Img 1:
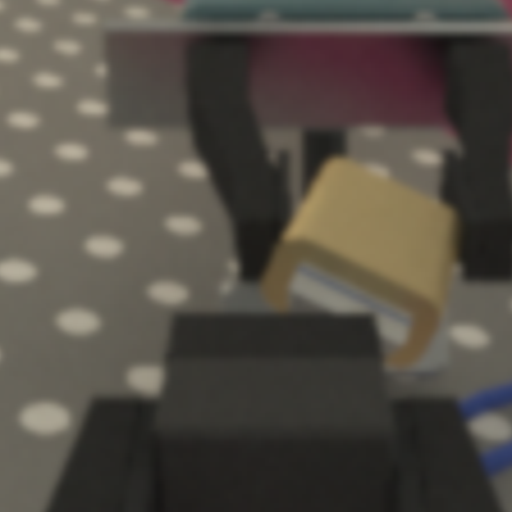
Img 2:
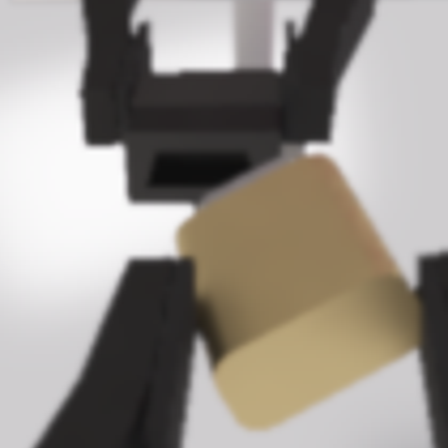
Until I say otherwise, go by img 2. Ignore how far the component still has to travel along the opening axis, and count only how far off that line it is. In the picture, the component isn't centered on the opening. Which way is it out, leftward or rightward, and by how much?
Rightward, 7.7 mm
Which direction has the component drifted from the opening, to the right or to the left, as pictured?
It has drifted to the right.
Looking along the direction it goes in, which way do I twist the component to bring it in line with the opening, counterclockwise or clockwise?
Twist it 23° clockwise.
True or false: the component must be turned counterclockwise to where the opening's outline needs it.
False
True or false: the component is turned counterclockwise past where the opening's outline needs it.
True
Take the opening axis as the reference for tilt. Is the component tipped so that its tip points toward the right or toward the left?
Its tip points toward the left.
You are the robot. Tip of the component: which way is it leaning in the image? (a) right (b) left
b
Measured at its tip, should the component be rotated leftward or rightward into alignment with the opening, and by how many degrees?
Rightward, 15°
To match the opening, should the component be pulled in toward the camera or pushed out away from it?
Pushed out
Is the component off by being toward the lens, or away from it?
Toward the lens, 5.0 mm.
